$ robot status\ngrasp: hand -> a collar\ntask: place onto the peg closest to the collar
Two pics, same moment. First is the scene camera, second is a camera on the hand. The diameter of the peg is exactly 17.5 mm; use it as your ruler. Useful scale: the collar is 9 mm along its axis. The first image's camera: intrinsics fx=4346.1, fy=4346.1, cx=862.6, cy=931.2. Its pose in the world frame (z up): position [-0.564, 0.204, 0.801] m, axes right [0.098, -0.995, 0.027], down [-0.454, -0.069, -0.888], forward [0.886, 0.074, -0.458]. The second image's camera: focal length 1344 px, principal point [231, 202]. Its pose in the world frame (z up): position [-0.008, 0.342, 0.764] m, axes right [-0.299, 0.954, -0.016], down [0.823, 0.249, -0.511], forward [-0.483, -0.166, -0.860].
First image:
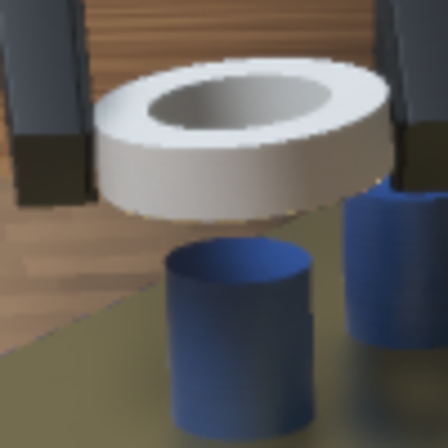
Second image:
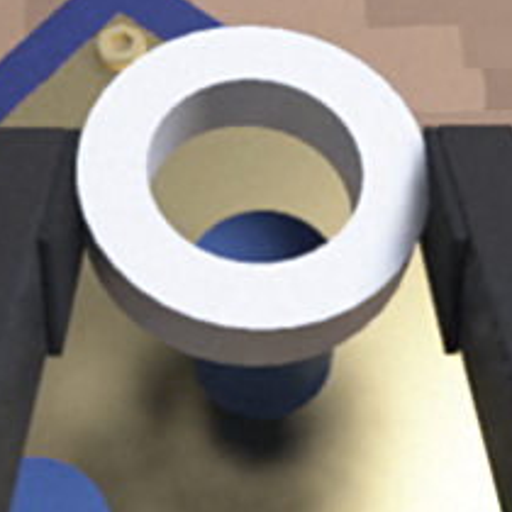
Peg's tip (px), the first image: [237, 259]
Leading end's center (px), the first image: [248, 174]
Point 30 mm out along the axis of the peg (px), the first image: [227, 13]
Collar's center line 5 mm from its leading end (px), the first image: [243, 134]
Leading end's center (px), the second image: [248, 212]
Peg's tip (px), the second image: [263, 277]
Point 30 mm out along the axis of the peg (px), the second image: [264, 125]
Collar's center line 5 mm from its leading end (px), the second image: [252, 187]
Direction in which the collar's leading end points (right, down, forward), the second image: [-0.06, 0.51, 0.86]
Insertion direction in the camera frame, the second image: [0.02, 0.51, 0.86]
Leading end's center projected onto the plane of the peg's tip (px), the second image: [249, 262]
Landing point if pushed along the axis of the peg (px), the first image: [251, 264]
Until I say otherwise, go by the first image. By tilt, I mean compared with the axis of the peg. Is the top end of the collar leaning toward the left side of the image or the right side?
Left side
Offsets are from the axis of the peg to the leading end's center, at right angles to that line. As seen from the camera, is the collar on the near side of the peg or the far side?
near
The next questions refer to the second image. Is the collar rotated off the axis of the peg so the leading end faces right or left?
Left
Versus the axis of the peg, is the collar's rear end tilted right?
Yes
